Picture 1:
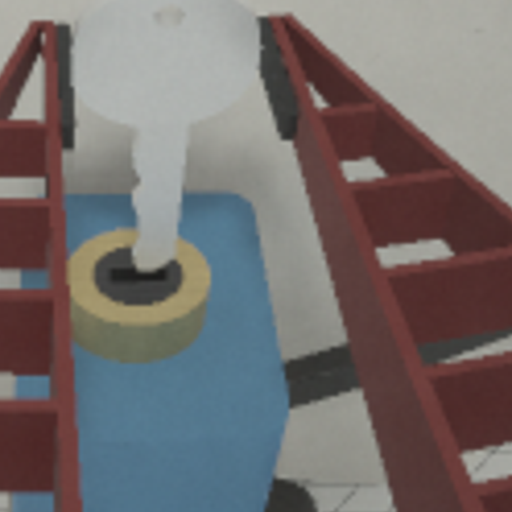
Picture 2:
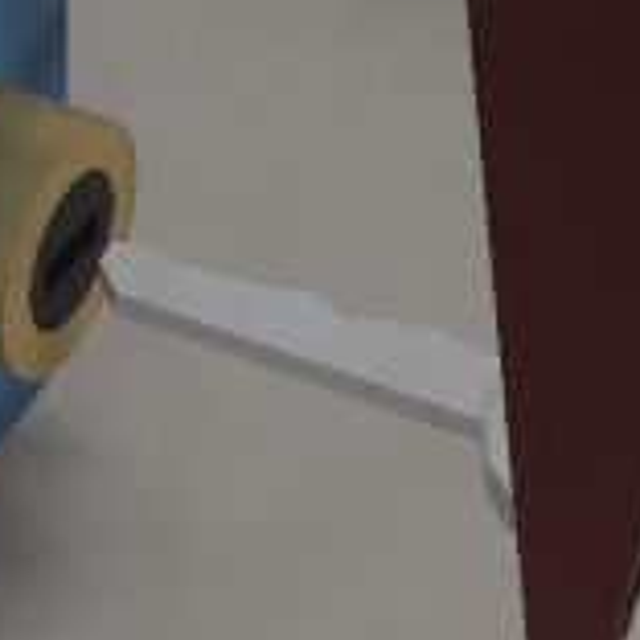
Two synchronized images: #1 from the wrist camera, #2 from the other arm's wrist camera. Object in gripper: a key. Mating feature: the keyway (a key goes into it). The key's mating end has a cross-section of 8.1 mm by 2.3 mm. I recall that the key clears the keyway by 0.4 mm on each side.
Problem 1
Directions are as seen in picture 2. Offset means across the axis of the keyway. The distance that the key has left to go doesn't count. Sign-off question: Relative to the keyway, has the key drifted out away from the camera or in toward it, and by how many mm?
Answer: In toward the camera, 1.4 mm
